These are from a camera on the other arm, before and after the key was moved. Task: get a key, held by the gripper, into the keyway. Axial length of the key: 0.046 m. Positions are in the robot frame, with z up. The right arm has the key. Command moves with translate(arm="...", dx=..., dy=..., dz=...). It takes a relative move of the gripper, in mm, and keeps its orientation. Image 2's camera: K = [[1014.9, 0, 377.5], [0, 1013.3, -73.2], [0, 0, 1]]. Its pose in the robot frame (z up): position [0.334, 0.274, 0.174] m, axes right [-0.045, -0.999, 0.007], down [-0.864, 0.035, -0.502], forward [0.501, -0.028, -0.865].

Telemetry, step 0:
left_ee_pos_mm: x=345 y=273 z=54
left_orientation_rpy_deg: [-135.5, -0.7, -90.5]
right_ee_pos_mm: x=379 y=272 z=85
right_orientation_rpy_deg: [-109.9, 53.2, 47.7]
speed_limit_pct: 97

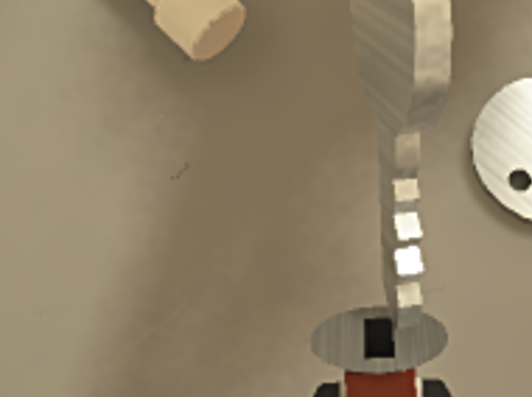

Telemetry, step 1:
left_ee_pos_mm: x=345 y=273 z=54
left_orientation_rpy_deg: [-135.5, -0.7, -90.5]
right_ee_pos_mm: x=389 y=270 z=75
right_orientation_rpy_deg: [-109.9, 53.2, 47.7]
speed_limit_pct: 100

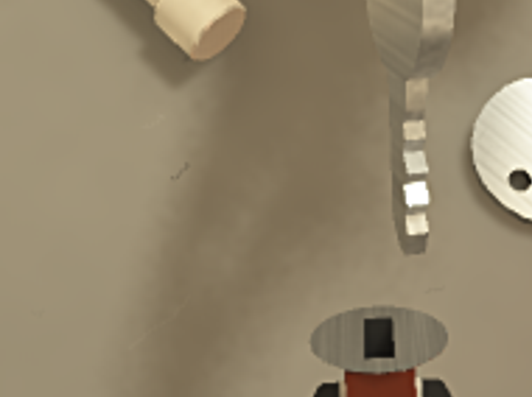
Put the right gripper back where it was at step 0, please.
translate(arm="right", dx=-10, dy=2, dz=10)
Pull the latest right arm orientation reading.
[-109.9, 53.2, 47.7]
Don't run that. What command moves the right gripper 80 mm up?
translate(arm="right", dx=0, dy=0, dz=80)
